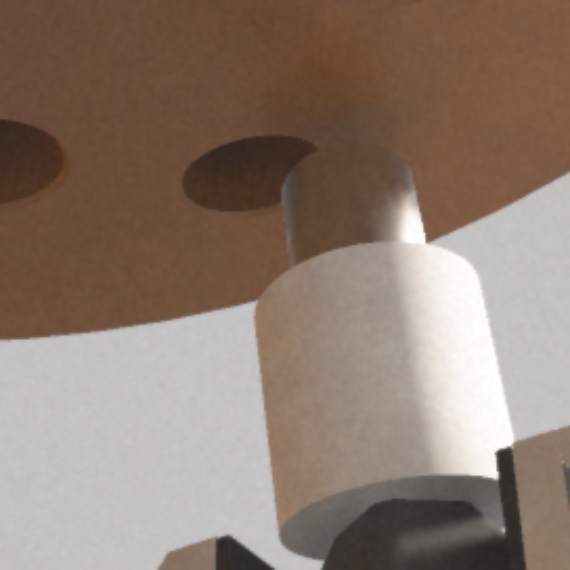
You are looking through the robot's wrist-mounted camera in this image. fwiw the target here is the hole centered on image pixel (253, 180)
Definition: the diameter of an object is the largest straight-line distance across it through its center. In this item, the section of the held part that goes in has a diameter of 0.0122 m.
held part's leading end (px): (346, 184)
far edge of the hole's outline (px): (263, 213)
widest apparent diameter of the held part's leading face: 126 px
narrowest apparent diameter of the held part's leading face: 77 px
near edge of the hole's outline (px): (242, 142)
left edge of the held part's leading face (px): (284, 195)
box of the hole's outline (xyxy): [183, 138, 323, 216]
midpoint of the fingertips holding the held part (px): (402, 538)
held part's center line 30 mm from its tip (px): (395, 483)
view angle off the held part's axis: 53 degrees
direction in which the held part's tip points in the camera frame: [-0.11, -0.90, 0.41]
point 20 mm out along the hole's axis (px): (293, 368)
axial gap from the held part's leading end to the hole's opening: 5 mm
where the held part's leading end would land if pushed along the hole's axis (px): (334, 137)
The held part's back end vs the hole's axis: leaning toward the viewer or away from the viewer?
toward
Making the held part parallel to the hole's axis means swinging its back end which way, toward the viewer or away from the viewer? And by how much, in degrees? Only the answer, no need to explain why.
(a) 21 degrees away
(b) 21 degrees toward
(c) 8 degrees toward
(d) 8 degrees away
d
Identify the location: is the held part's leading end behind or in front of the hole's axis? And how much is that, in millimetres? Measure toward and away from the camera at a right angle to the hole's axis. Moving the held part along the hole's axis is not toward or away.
in front, 4 mm
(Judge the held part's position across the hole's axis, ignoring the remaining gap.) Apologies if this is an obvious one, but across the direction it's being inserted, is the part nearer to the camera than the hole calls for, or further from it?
nearer
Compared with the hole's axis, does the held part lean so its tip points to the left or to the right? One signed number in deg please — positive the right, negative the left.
4
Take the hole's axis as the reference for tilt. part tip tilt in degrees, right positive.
4
